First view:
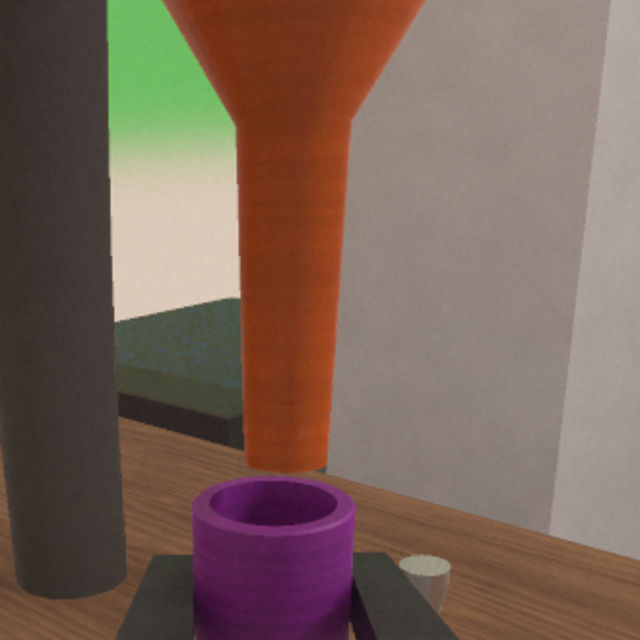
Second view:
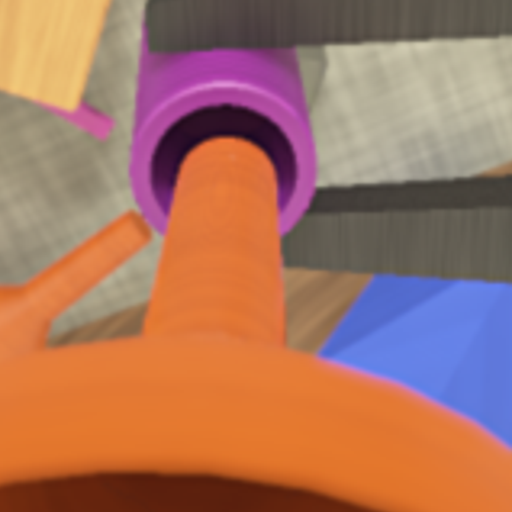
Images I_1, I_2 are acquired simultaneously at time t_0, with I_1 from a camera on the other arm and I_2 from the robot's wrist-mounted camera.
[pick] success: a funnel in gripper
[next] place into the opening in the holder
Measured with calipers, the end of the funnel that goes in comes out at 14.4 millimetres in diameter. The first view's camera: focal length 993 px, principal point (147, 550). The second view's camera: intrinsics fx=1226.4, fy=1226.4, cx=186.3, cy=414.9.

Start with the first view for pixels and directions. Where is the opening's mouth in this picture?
(273, 502)
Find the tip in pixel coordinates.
(285, 461)
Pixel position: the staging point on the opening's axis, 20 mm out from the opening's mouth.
(275, 363)
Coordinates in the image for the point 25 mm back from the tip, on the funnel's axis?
(289, 277)
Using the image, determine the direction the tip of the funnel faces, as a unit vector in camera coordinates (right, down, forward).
[0.03, 0.94, 0.34]
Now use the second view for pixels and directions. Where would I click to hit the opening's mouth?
(223, 174)
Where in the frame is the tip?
(227, 184)
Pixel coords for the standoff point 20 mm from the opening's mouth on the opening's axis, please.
(227, 254)
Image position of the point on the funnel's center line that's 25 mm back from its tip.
(218, 293)
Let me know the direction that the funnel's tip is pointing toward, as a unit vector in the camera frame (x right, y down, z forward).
[0.06, -0.59, 0.80]
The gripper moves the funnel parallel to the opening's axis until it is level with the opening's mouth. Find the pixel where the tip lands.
(225, 161)
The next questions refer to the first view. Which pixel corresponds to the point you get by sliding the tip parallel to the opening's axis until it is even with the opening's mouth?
(284, 502)
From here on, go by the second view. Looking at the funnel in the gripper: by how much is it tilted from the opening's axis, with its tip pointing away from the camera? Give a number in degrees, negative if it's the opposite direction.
0
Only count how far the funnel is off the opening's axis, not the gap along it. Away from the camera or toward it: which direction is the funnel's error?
Toward the camera.
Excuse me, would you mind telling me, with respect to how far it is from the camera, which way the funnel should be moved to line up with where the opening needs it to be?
Farther from the camera
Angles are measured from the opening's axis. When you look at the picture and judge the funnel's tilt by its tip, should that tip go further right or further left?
The tip should go further left.
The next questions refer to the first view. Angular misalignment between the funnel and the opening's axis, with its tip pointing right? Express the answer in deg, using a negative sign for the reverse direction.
0
